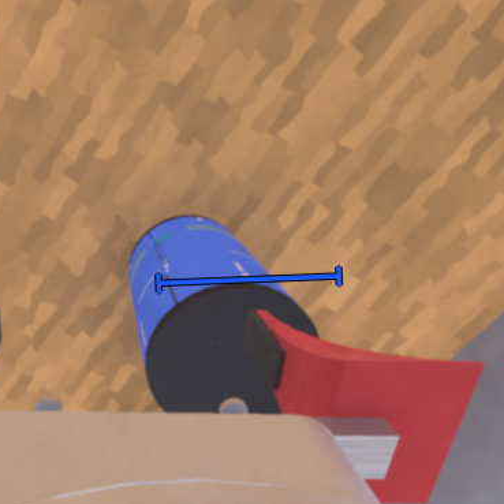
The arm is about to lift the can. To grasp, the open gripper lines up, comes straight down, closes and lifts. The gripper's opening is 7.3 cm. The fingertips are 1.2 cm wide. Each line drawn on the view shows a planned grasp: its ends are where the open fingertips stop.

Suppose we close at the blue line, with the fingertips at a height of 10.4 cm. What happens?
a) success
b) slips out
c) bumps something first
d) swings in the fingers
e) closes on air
b
